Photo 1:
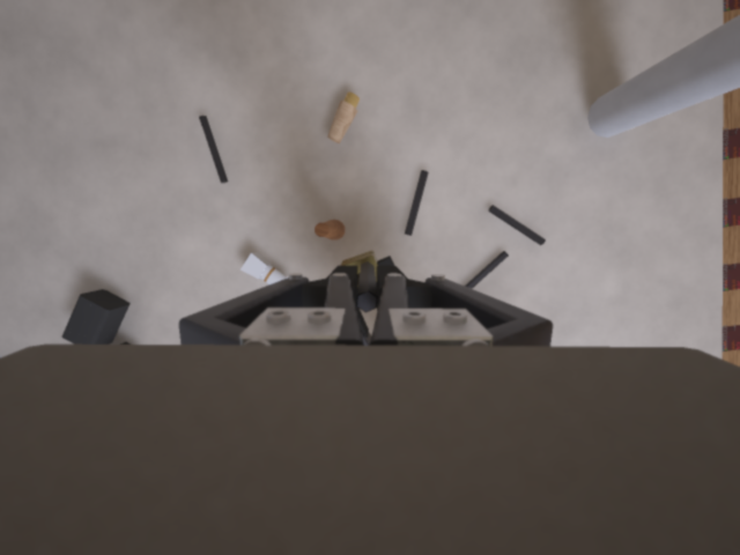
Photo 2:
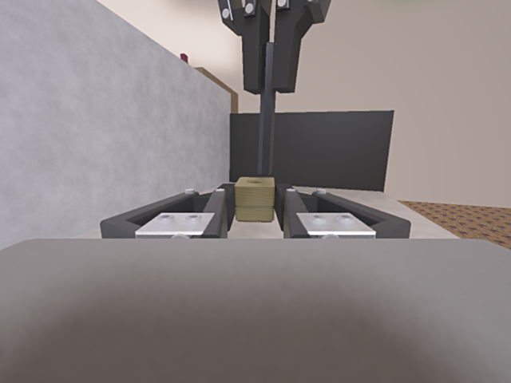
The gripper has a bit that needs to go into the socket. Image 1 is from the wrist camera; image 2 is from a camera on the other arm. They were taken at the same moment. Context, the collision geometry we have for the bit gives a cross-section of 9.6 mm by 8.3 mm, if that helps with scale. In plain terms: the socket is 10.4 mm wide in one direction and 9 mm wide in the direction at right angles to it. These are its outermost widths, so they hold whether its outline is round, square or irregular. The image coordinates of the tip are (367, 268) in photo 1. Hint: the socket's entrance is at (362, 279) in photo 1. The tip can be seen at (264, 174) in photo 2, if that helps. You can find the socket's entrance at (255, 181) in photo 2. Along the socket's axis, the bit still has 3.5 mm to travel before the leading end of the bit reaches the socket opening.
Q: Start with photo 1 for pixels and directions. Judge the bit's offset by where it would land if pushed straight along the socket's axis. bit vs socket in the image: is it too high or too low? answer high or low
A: high
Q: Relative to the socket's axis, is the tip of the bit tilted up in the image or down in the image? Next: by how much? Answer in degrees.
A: 2 deg down
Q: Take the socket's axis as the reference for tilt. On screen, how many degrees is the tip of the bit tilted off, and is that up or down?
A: 2°, down
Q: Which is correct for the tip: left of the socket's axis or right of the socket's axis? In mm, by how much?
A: 3.2 mm right
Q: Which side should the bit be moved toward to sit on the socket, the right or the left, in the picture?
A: left
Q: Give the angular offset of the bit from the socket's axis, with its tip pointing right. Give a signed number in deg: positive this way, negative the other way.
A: -1
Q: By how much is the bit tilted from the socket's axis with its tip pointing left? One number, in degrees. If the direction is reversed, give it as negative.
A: +1
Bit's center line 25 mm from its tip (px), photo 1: (367, 276)
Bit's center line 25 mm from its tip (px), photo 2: (266, 135)
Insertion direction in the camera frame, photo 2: [0.00, 0.97, 0.26]
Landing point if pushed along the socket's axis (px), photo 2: (264, 179)
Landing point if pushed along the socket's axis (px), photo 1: (367, 267)
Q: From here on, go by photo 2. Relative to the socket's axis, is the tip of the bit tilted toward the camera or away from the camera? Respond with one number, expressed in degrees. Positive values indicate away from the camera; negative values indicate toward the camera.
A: -1
